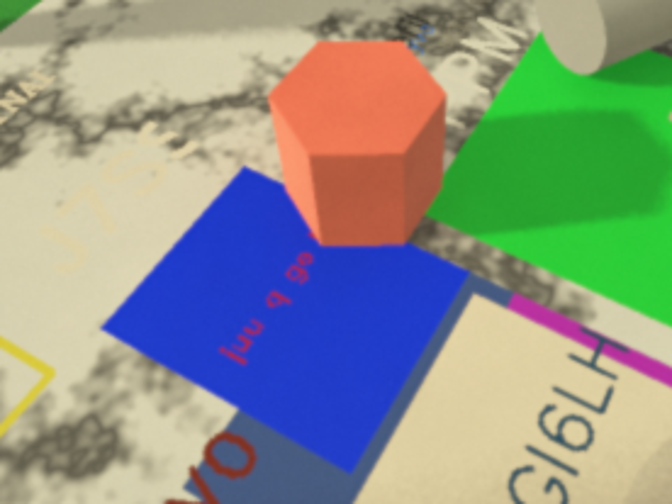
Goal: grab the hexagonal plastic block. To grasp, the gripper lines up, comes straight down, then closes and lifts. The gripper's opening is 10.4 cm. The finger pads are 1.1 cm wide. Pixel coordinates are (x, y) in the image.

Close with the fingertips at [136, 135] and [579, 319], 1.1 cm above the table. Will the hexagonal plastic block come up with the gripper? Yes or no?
No
